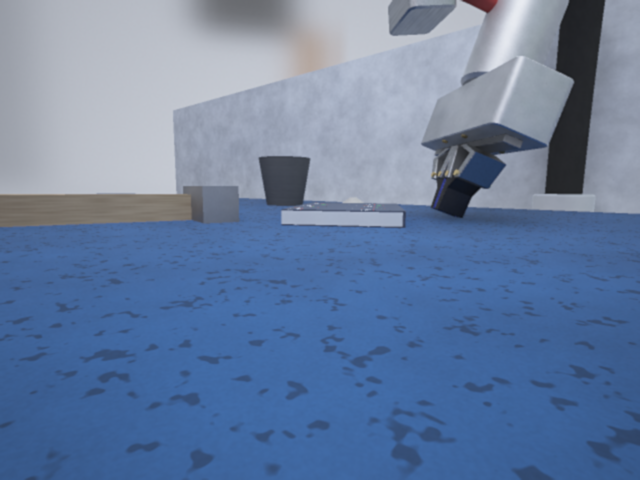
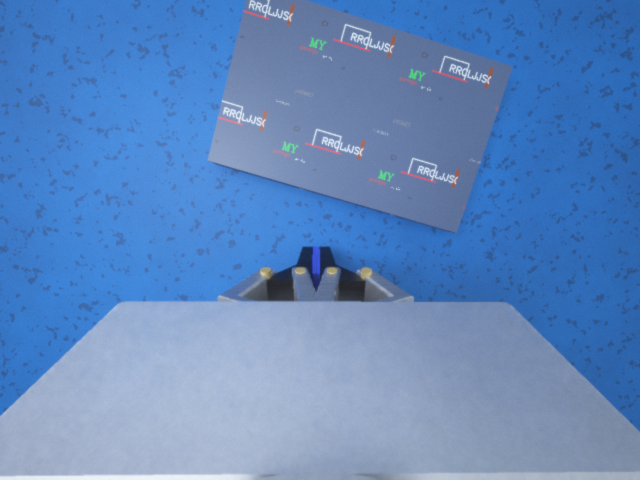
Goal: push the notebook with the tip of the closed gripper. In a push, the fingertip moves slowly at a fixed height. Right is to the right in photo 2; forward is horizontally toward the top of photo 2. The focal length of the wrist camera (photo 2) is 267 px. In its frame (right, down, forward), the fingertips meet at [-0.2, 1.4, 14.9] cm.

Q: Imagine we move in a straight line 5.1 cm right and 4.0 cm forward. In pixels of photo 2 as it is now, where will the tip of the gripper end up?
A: [410, 192]

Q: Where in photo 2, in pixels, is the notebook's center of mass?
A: [356, 117]

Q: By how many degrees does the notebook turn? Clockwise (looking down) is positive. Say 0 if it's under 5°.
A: -19

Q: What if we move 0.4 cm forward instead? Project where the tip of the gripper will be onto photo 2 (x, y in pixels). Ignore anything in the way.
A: [316, 258]

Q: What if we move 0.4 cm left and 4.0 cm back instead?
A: [309, 334]

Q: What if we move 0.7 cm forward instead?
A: [316, 252]

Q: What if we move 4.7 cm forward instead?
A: [316, 179]

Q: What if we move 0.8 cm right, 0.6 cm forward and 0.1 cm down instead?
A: [329, 254]
